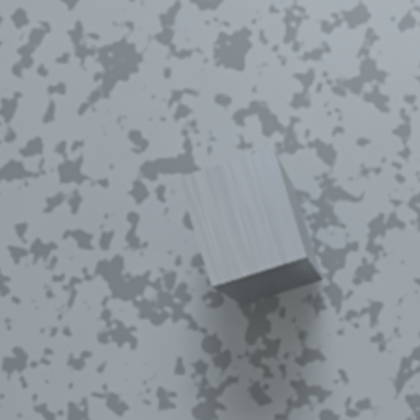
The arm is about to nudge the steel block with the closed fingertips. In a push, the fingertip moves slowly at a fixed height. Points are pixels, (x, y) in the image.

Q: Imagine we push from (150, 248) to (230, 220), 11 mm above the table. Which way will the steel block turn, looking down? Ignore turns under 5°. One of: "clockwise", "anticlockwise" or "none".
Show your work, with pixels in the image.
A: In the image, it goes mostly right.
The center of mass is at (256, 232). Projected to the push's height, it's at (262, 238).
The push's line passes above the center of mass.
Pushing right, above the center of mass, turns it clockwise.
Answer: clockwise
